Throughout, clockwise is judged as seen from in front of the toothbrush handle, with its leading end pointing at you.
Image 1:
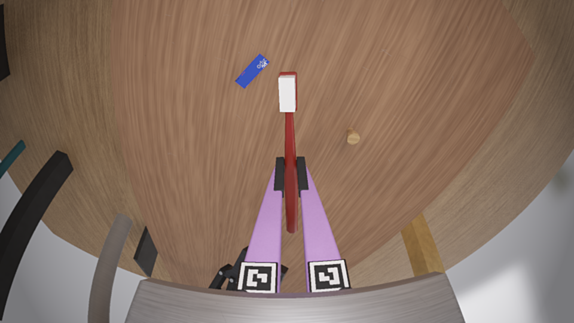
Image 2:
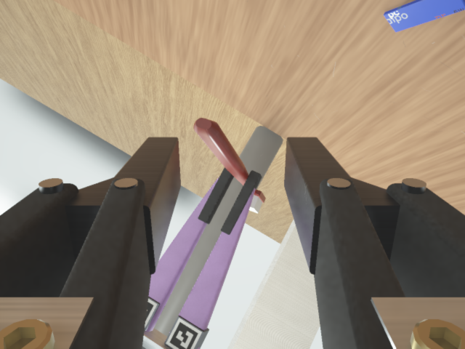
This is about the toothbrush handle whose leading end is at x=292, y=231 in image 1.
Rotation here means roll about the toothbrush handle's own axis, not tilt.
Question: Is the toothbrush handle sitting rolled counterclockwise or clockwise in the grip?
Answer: Counterclockwise
